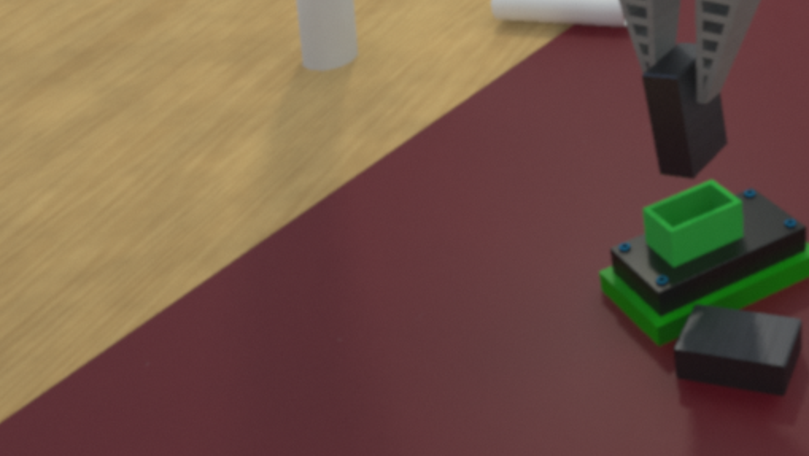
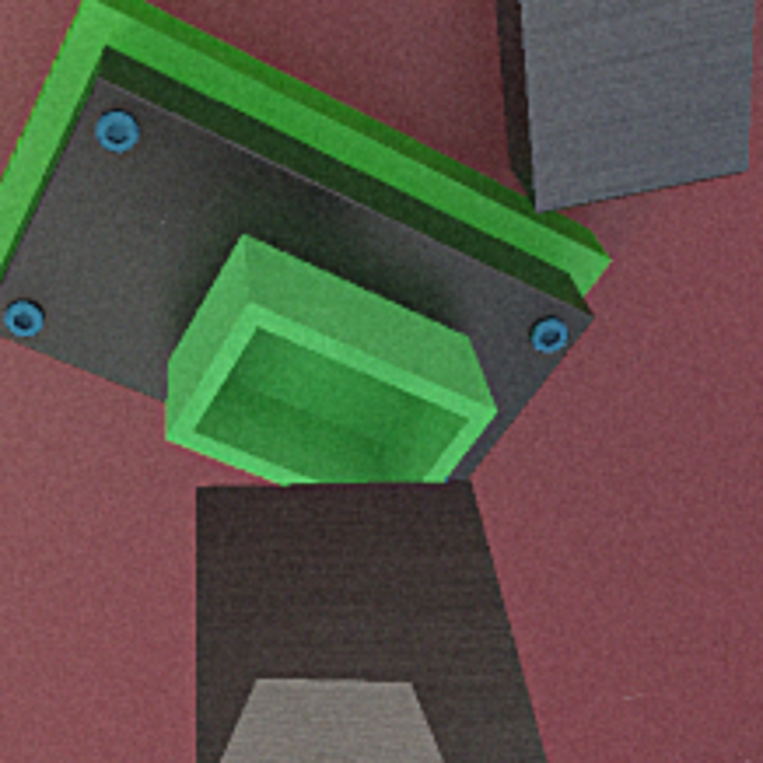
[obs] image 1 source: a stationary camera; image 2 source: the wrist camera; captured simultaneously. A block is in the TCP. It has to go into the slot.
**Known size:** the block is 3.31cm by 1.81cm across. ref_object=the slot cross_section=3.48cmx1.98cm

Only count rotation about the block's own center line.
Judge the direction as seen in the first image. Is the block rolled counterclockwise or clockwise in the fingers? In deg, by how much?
Clockwise, 2°
